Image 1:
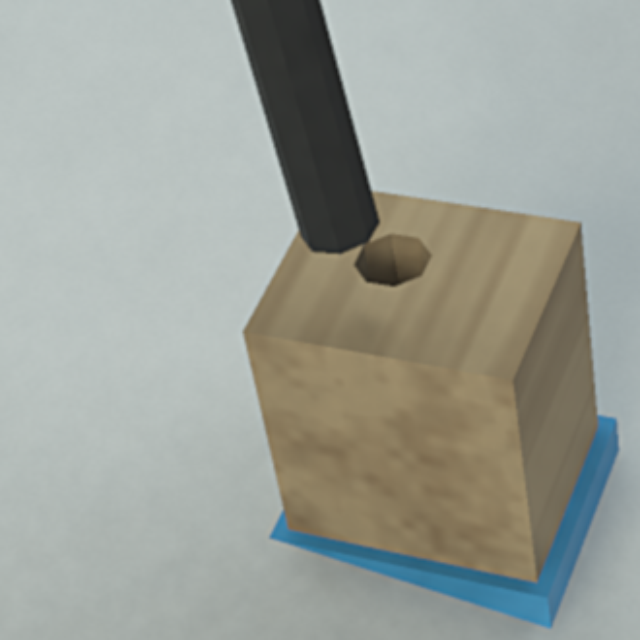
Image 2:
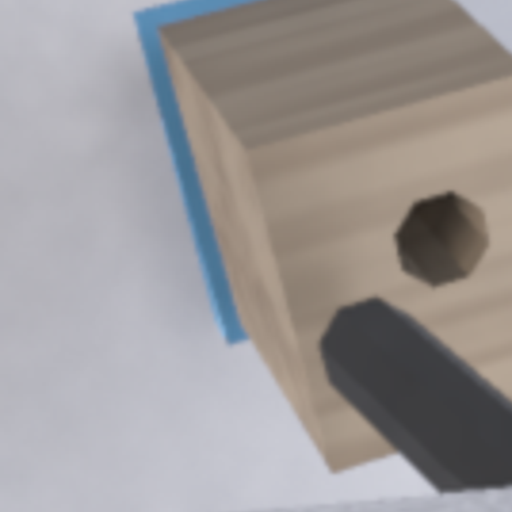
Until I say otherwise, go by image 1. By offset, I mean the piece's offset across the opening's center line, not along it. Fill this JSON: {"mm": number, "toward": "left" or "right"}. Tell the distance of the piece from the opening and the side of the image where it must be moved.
{"mm": 5.2, "toward": "right"}
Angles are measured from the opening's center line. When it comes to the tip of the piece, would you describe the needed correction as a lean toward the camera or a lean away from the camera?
Away
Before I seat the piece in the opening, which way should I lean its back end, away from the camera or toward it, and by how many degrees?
Toward the camera, by 5.8 degrees.
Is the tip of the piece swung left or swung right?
It's swung right.
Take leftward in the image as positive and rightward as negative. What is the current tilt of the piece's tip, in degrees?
-4.5°
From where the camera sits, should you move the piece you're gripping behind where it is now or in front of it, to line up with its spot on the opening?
Behind
